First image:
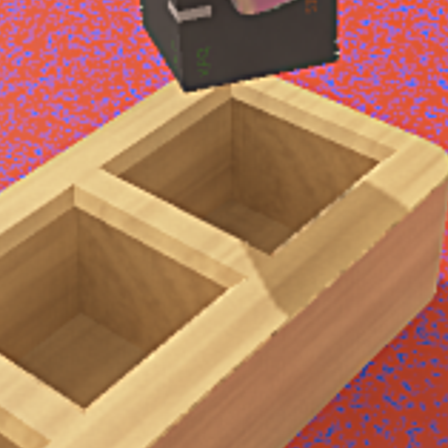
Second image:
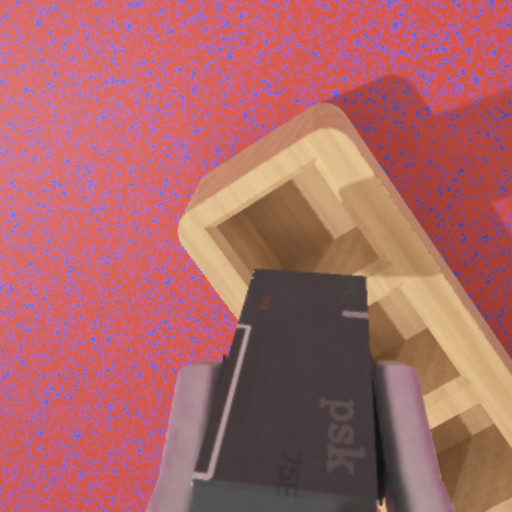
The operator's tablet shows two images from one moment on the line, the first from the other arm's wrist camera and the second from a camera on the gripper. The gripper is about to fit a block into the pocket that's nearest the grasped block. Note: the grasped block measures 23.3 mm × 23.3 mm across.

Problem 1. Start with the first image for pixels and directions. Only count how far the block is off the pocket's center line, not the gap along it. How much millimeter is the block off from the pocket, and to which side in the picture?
2.5 mm to the left

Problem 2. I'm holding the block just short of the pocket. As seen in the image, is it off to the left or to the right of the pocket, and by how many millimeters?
To the left, 2.5 mm

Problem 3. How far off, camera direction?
3.8 mm too close to the camera.

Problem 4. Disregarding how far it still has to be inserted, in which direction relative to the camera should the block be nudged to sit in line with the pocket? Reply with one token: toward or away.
away

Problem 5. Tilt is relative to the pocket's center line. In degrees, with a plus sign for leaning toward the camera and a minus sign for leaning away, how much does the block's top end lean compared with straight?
-4°

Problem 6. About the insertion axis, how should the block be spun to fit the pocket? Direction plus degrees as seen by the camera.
CCW 34°

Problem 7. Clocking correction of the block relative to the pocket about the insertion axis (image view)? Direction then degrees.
CCW 34 deg

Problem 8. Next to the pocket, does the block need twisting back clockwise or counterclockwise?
counterclockwise

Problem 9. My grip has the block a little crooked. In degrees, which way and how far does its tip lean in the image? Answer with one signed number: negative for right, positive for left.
-4°
